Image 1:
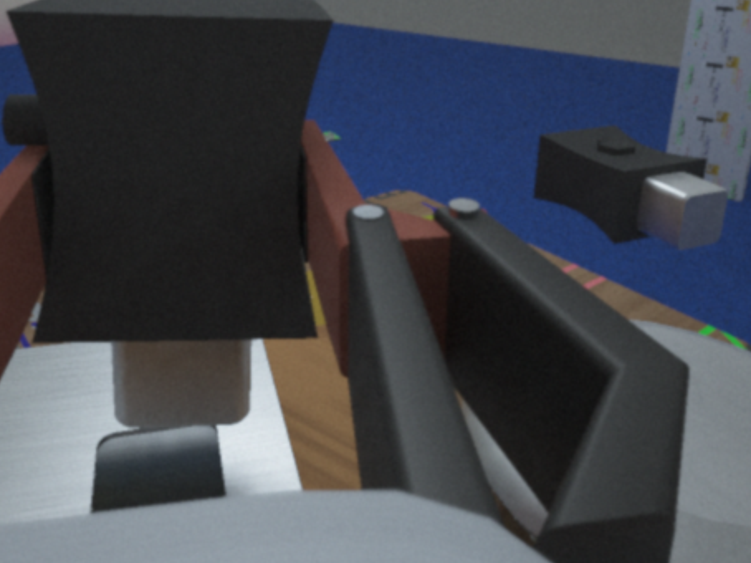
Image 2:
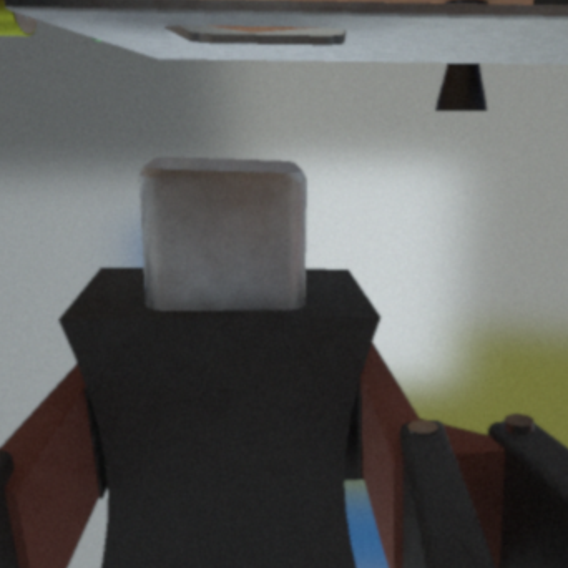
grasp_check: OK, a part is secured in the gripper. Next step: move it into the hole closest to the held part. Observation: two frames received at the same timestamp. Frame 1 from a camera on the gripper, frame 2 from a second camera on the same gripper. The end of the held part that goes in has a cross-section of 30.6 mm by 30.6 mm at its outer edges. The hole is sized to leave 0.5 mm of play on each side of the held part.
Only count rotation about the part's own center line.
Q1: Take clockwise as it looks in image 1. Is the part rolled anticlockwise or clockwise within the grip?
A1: Clockwise
